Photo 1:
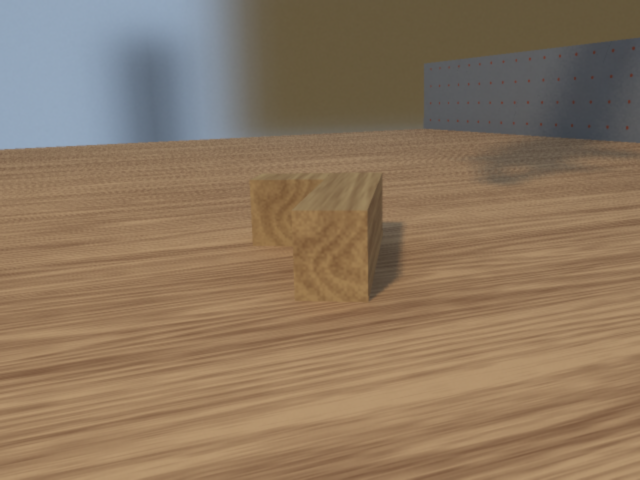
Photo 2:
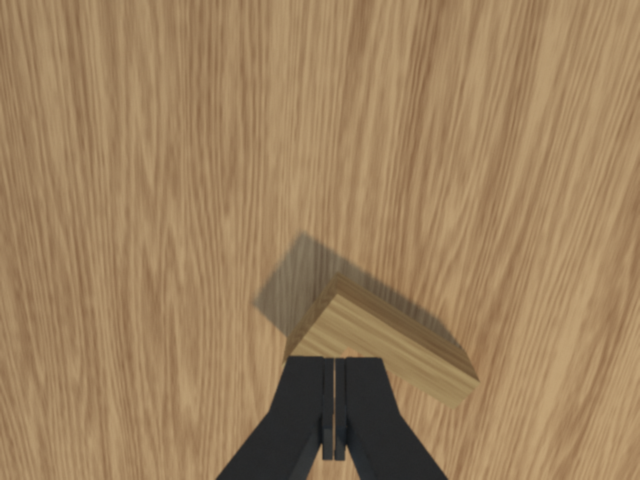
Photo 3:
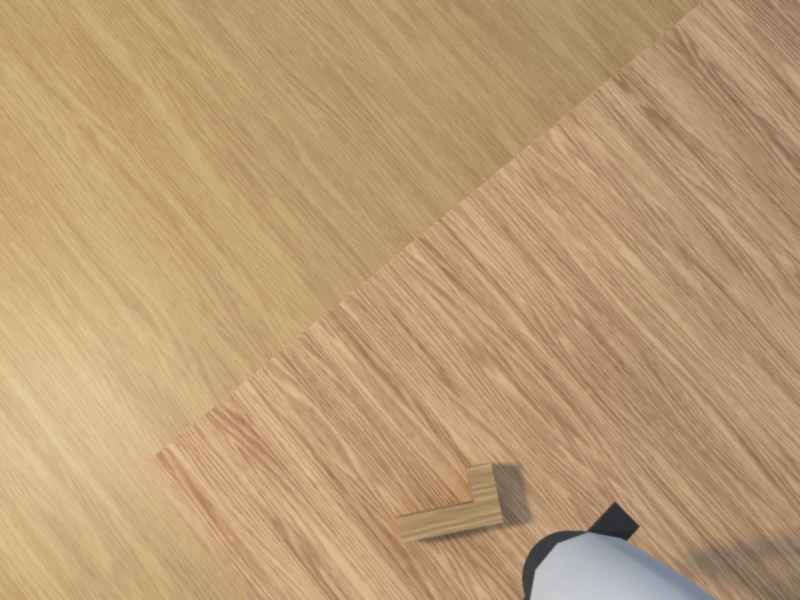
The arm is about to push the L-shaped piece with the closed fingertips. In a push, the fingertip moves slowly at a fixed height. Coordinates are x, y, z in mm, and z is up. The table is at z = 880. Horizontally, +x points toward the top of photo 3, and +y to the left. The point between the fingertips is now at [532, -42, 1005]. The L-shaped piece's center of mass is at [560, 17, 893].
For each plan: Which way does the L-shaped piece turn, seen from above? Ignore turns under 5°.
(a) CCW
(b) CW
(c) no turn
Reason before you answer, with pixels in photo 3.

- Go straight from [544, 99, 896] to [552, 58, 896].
Center of mass: [457, 509]
Path: [365, 528] to [411, 518]
The line of the push goes through the center of mass.
That leaves almost no lever to turn it.
Answer: c
